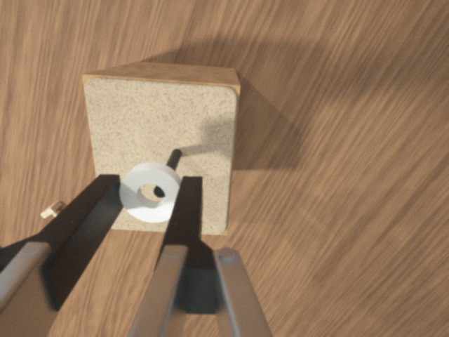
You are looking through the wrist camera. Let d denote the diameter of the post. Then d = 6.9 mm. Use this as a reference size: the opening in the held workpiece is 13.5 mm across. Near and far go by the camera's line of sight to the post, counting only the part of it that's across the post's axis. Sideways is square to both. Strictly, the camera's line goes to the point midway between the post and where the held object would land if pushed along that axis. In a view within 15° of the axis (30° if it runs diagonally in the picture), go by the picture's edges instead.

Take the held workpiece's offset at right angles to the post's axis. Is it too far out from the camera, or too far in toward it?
Too far in toward the camera, 1.0 mm.
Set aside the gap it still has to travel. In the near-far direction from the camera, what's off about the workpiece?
It's too near the camera.
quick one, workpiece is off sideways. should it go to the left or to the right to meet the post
to the right
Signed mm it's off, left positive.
3.1 mm
